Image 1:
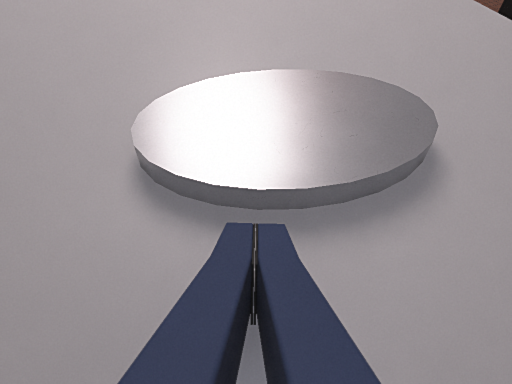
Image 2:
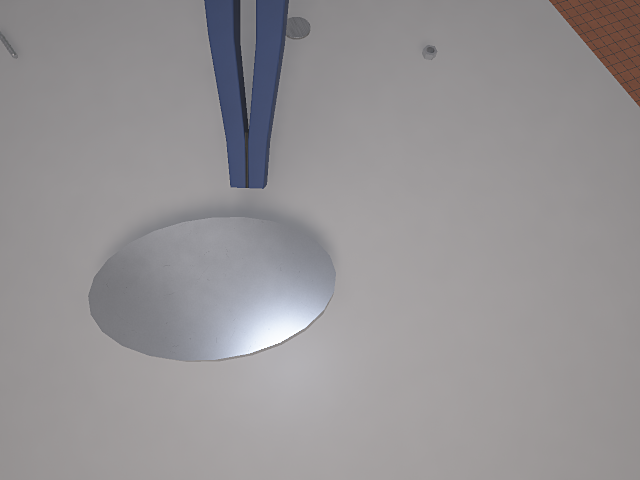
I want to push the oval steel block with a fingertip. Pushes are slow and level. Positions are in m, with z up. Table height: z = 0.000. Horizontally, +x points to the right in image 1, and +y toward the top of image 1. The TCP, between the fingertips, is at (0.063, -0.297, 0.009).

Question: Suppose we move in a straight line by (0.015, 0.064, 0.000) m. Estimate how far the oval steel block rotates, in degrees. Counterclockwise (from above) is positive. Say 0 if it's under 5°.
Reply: 0

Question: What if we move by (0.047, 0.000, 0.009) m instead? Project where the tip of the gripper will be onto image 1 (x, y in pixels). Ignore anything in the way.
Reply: (393, 234)

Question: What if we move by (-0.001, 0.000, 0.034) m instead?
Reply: (254, 185)

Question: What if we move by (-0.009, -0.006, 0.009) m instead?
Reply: (228, 247)

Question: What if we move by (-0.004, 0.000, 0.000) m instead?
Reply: (244, 247)
